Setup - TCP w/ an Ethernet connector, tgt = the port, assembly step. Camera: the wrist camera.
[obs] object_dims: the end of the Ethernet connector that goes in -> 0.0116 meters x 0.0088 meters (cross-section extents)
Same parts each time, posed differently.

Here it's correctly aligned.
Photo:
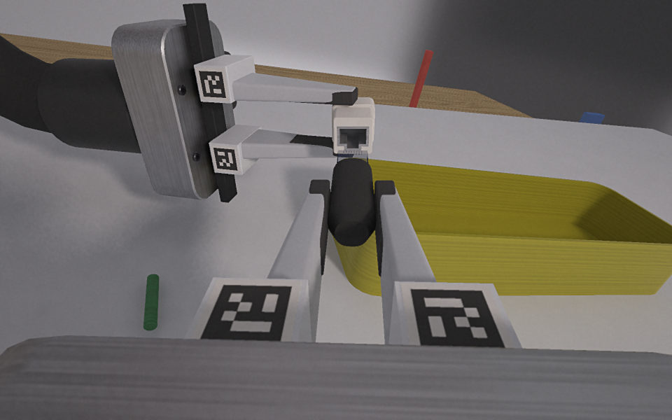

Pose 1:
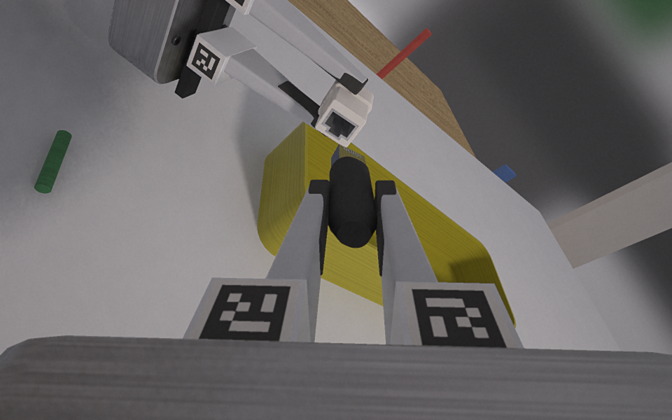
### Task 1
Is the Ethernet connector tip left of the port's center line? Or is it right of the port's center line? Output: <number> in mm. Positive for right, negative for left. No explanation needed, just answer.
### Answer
6.7

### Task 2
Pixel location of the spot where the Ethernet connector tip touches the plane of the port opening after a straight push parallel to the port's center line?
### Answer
(354, 127)

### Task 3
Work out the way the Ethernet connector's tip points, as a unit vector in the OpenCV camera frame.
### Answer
[-0.01, -0.53, 0.85]

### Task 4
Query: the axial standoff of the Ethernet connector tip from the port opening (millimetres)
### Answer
25.8

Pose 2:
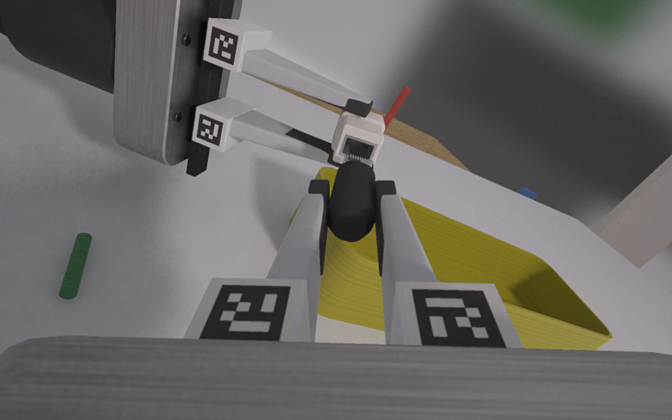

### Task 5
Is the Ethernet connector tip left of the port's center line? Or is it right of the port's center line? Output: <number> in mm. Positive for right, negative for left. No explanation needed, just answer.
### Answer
-0.5

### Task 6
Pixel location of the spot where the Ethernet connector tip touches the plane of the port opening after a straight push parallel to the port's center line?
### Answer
(357, 154)

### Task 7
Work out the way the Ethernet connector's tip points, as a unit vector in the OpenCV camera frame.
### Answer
[0.09, -0.44, 0.89]

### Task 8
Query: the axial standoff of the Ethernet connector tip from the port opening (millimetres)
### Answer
11.5

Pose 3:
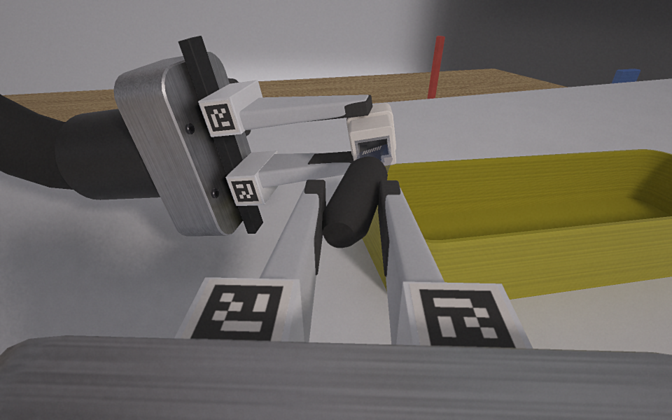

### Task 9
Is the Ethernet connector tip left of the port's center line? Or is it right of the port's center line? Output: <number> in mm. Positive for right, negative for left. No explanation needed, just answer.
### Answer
0.9

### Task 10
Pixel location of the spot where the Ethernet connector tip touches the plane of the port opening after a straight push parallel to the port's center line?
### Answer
(375, 145)

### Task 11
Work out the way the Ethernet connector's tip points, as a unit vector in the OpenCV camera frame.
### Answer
[0.28, -0.54, 0.79]

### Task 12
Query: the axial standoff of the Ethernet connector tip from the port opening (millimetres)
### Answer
10.1

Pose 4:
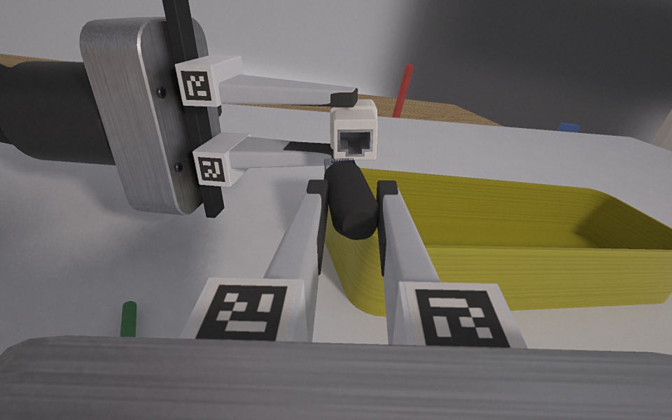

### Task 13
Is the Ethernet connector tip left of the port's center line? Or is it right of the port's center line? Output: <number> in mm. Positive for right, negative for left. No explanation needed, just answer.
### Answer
-7.6

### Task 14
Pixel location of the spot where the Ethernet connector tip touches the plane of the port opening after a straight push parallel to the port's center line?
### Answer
(338, 159)

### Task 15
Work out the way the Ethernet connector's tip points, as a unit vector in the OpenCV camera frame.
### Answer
[-0.10, -0.42, 0.90]

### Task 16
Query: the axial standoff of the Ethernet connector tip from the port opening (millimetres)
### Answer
7.2

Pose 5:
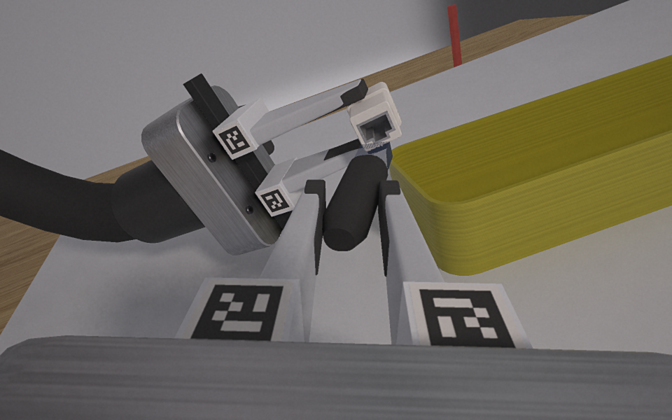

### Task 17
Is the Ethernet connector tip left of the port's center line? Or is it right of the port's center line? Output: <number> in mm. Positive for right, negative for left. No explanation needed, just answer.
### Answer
-0.8

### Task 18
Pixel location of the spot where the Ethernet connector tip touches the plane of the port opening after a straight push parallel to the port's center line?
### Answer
(374, 133)

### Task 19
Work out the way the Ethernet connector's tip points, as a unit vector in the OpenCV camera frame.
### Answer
[0.28, -0.60, 0.75]

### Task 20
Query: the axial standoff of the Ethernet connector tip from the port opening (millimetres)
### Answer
19.5

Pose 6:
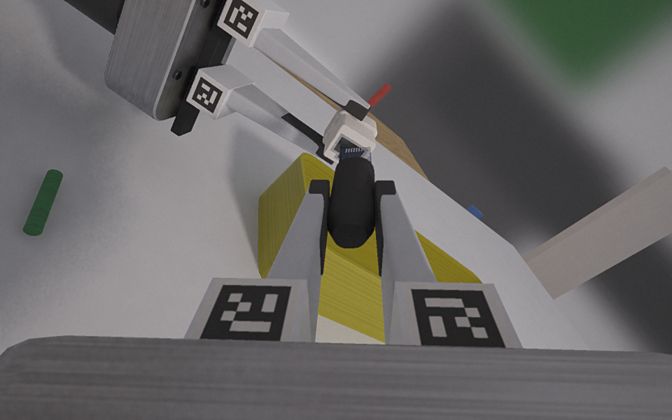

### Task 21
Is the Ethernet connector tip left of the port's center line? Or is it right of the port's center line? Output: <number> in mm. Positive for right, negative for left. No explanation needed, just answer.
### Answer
3.0

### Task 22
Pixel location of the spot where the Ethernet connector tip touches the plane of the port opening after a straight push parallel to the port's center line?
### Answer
(356, 138)

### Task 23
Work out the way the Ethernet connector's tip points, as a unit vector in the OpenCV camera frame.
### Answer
[0.08, -0.55, 0.83]

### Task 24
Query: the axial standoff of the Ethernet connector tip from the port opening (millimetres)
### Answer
18.7

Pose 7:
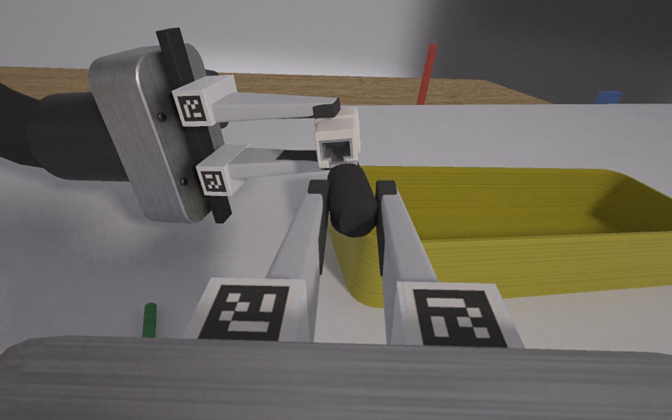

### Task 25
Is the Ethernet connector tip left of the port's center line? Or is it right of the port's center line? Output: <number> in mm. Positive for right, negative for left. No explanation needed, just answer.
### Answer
3.8

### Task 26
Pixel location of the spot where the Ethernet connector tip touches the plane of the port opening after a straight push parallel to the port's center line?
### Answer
(344, 153)

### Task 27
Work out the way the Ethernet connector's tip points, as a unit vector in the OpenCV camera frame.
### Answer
[-0.05, -0.38, 0.92]

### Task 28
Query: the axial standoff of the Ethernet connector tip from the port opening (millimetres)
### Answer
16.6
